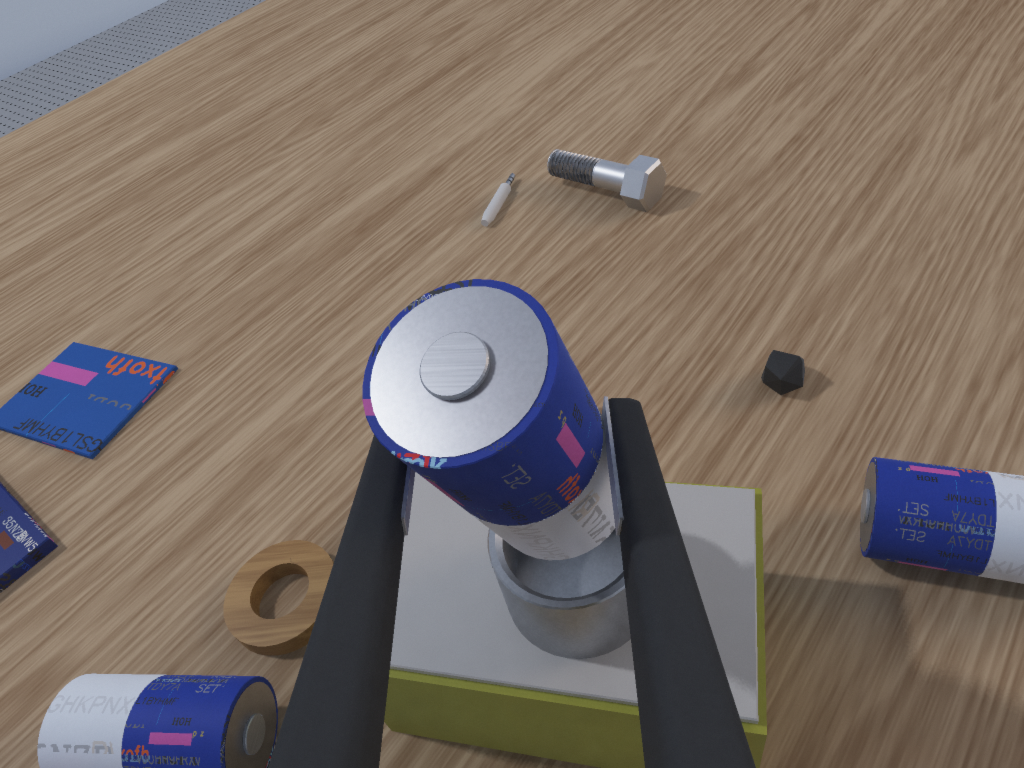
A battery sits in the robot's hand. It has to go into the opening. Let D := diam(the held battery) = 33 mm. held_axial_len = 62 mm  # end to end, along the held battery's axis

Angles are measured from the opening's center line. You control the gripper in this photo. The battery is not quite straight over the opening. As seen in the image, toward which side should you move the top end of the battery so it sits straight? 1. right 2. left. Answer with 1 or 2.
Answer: 1

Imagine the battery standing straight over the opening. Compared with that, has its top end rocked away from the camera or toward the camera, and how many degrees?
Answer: Toward the camera, 15.0 degrees.

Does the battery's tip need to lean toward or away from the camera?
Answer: It needs to lean toward the camera.

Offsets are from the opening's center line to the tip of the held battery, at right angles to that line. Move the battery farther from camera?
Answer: Yes
